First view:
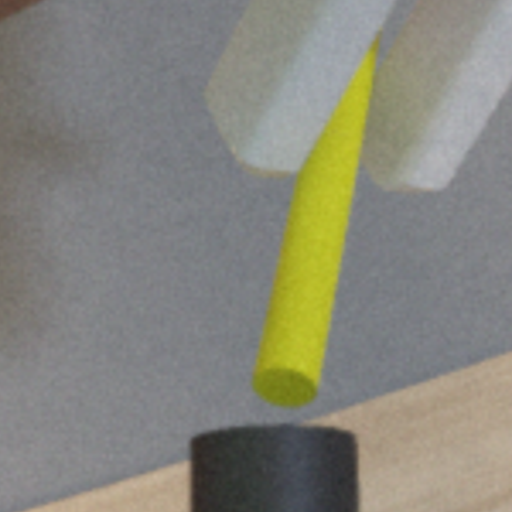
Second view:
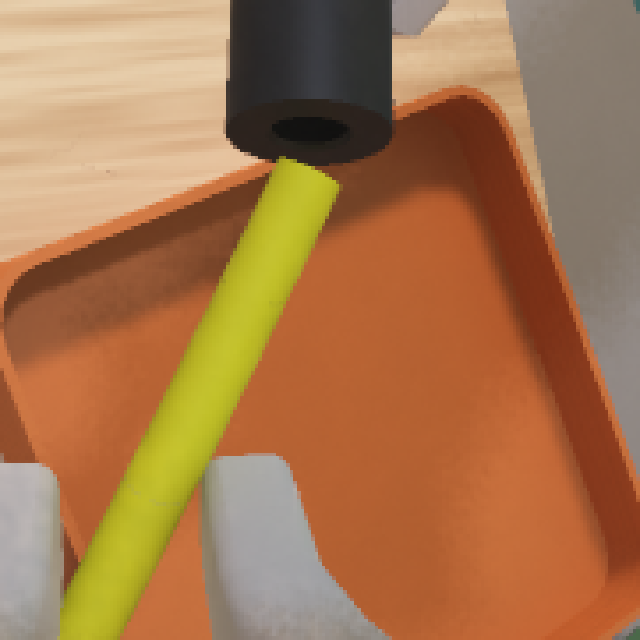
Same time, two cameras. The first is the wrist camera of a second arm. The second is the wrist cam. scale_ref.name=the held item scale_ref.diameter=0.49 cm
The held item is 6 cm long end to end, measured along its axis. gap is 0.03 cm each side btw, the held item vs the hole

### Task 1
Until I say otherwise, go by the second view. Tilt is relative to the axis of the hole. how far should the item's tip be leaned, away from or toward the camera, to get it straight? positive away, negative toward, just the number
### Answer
+12°

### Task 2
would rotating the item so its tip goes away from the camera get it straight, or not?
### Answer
yes

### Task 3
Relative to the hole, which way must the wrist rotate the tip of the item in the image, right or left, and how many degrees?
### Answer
Left, 24 degrees

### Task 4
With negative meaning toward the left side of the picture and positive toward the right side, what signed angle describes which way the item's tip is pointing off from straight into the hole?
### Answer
+24°

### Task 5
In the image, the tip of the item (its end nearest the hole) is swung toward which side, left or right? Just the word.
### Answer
right

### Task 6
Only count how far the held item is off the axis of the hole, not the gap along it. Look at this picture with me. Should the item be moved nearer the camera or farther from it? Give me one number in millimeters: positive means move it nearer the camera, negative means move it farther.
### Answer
-1.5 mm

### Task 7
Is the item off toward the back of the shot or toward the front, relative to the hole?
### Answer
Toward the front
